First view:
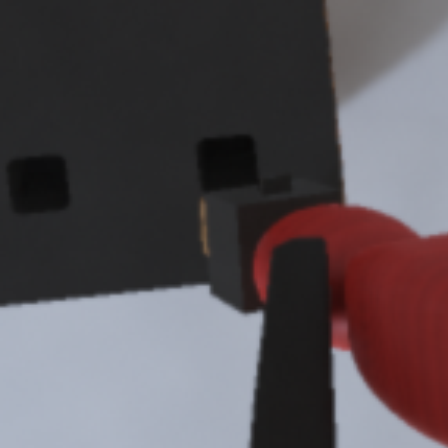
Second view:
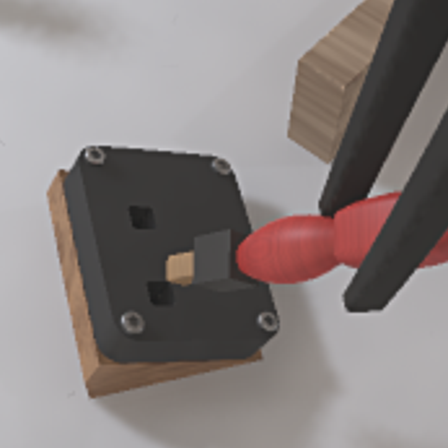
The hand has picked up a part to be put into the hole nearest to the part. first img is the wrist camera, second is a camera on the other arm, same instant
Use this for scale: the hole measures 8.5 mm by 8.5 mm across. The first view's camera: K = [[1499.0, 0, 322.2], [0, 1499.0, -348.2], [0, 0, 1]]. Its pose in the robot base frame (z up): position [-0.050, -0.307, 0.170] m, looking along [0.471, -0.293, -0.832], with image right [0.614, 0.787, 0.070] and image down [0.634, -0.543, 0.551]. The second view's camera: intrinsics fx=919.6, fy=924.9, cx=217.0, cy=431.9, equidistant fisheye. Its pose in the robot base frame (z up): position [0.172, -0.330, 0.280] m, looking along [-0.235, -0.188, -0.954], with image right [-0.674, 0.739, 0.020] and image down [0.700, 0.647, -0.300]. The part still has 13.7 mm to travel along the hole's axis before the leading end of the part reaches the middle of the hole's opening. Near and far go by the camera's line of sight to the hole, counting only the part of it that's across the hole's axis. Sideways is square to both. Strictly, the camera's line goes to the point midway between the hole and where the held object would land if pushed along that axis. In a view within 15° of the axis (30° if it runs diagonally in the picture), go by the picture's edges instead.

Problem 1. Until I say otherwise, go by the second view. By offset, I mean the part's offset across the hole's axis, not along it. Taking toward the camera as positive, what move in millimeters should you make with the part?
-1.4 mm
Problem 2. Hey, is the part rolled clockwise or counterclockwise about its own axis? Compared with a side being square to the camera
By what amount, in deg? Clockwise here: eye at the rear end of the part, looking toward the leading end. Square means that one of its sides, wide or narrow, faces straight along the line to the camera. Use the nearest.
Hard to tell from this view: probably between 47° clockwise and 15° clockwise. A closer look or another angle would help.
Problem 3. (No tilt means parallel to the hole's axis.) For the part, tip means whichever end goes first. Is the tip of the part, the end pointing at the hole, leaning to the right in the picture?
No
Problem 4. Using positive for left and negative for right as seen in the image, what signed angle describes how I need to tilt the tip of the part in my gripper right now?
-27°
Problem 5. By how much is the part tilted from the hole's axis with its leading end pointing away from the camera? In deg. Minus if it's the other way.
3
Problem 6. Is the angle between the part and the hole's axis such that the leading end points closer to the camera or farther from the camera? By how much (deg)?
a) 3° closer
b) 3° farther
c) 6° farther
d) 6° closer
b
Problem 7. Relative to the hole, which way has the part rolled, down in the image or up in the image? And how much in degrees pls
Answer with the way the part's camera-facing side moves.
Up, 4°
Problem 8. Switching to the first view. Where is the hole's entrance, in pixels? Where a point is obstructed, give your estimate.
[227, 164]
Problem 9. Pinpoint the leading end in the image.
[227, 221]
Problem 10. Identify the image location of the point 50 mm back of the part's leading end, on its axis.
[370, 286]
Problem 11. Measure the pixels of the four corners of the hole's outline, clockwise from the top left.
[194, 139], [253, 133], [259, 189], [201, 195]
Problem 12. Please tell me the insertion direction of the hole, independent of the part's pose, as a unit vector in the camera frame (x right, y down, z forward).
[-0.03, -0.12, 0.99]
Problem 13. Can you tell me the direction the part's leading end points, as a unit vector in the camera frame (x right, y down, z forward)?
[-0.36, 0.21, 0.91]
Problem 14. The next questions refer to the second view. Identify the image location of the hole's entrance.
[161, 293]
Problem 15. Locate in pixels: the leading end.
[176, 270]
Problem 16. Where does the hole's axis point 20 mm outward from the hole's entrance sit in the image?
[190, 258]
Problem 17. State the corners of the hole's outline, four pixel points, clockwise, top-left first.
[145, 280], [170, 281], [176, 305], [151, 305]
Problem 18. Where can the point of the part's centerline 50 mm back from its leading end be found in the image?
[316, 245]
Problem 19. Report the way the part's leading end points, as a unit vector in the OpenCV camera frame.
[-0.74, 0.01, 0.68]
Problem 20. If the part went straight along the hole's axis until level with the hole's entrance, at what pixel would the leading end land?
[156, 294]
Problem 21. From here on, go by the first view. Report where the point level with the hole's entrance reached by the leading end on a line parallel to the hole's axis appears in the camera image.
[230, 174]
